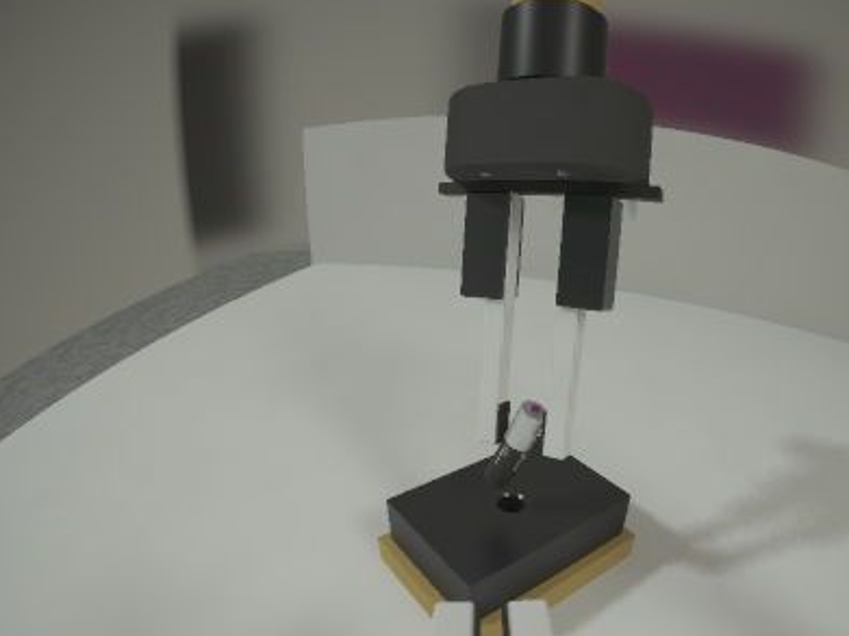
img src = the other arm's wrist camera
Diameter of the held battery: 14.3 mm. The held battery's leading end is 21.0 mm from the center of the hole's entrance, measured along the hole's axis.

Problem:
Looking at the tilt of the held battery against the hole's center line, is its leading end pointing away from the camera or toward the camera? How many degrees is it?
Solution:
10° away
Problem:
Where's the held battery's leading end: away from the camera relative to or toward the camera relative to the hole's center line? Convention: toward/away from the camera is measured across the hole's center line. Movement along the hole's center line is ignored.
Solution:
toward
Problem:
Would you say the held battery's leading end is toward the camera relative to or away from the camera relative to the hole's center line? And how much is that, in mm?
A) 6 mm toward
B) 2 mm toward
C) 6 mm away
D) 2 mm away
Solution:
A
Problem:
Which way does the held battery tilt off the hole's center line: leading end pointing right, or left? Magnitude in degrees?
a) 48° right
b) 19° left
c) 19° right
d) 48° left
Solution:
b
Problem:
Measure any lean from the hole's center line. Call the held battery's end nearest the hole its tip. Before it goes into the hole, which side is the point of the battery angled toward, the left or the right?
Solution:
It's angled toward the left.
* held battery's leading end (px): [497, 478]
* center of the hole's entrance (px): [511, 502]
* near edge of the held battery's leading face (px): [495, 487]
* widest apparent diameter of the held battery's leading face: 27 px
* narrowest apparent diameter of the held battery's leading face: 19 px
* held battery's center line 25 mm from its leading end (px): [514, 446]
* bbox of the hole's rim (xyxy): [497, 493, 524, 511]
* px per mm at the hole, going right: 1.8
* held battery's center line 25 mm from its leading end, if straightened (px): [498, 438]
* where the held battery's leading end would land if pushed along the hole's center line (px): [495, 508]
